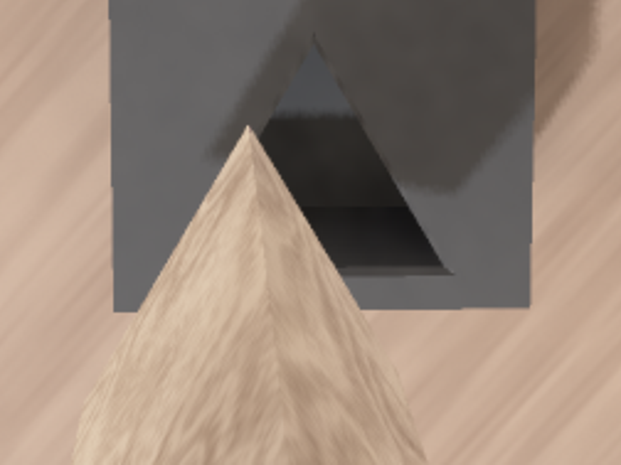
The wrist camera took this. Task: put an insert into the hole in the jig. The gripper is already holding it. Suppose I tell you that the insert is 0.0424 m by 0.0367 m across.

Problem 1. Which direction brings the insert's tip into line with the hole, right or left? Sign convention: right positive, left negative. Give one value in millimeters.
7.1
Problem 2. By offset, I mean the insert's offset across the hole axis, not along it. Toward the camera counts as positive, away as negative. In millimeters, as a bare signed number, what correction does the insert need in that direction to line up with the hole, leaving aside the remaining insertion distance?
5.3
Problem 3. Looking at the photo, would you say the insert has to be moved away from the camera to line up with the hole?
No
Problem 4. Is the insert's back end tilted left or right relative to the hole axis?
right
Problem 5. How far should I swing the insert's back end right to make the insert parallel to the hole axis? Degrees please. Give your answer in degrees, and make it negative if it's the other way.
-9
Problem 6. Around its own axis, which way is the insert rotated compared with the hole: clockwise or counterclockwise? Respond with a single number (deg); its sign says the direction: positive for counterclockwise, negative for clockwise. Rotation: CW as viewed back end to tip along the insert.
-1
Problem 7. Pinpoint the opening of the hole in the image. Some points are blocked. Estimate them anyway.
(313, 196)
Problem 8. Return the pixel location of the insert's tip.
(246, 300)
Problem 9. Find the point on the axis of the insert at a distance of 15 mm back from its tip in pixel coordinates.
(251, 368)
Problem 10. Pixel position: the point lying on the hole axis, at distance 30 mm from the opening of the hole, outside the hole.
(301, 297)
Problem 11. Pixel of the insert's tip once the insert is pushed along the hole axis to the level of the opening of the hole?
(264, 221)
